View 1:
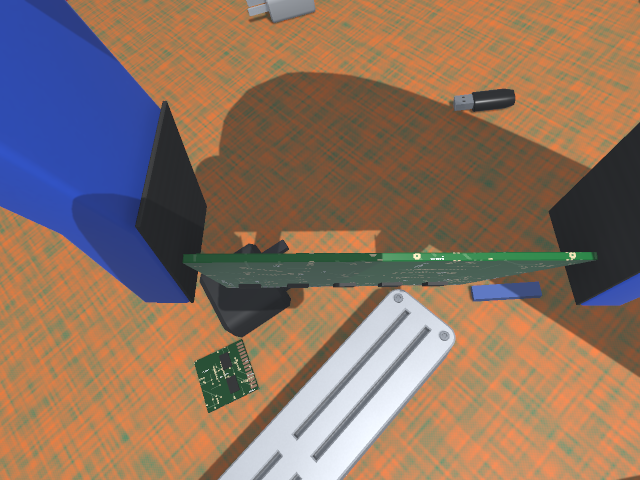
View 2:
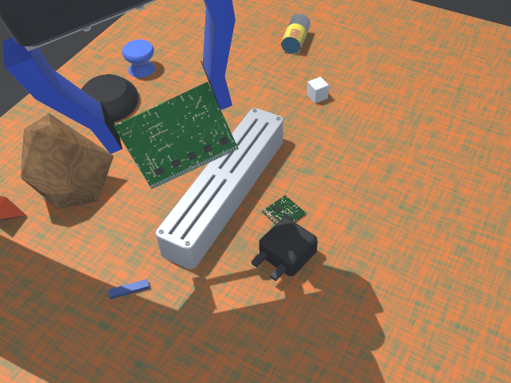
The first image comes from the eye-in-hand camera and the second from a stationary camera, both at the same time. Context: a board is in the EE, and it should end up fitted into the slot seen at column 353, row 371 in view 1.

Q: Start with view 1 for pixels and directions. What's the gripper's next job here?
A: Tilt the board's top 14.7 deg left and 14.9 deg up in the image, pivoting on its bottom. Roll it 44.8 deg counterclockwise, as seen from its top. Move the board 5 mm left and 18 mm down in the image. Then slide it straight in.
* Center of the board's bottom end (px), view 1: (346, 284)
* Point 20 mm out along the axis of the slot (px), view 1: (348, 364)
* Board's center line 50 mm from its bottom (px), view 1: (382, 266)
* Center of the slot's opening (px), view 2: (204, 207)
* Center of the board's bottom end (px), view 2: (195, 168)
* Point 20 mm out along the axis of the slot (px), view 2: (202, 193)
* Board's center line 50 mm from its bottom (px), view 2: (168, 118)
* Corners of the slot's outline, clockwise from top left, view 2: (224, 179), (226, 180), (183, 238), (180, 237)
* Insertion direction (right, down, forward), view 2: [0.03, 0.64, 0.77]
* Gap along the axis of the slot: 73 mm
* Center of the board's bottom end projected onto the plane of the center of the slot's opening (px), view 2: (203, 223)
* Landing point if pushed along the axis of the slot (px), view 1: (363, 333)
